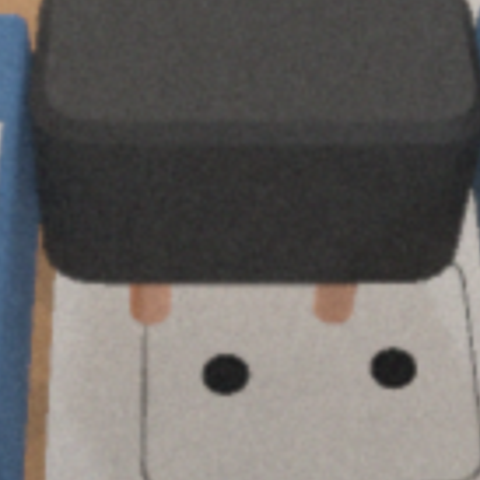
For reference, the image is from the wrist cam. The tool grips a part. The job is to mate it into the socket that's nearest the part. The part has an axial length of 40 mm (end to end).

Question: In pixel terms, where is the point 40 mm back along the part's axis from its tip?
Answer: (259, 48)
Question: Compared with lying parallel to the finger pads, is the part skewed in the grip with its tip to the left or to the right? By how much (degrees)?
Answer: left, 3°
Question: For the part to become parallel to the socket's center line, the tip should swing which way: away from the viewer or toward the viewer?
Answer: away
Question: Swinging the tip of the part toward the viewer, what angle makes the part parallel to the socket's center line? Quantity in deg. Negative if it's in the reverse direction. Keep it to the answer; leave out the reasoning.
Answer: -5
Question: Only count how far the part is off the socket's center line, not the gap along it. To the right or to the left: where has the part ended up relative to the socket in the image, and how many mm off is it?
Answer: To the left, 7.5 mm
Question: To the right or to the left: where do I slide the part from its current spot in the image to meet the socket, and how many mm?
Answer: To the right, 7.5 mm
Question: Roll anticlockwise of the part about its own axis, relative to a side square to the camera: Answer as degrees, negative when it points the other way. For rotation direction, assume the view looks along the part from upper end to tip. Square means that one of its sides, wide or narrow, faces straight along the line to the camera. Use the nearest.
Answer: 5
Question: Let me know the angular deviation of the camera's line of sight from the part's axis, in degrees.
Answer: 34°
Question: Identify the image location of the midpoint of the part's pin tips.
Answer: (241, 311)
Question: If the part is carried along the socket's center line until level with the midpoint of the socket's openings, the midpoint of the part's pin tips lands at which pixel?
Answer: (242, 380)
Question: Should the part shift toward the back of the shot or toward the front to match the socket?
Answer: Toward the back
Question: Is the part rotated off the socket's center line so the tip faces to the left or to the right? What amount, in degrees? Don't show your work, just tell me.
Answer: left, 2°
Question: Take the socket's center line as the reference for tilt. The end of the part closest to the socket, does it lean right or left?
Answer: It leans left.
